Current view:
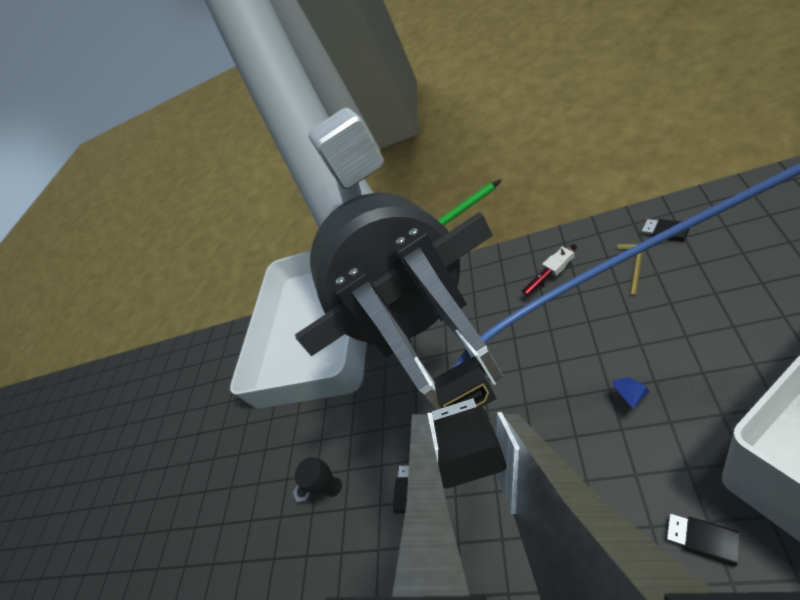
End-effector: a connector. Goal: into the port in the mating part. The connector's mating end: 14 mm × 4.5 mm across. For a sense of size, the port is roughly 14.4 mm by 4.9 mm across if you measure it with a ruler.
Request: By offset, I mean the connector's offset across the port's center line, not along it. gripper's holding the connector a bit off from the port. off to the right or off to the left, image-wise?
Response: to the left
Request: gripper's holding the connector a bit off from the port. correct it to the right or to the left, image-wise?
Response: to the right
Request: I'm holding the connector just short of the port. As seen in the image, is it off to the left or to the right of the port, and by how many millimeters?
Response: To the left, 5.0 mm
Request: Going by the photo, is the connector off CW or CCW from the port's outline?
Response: It's off 12° CW.
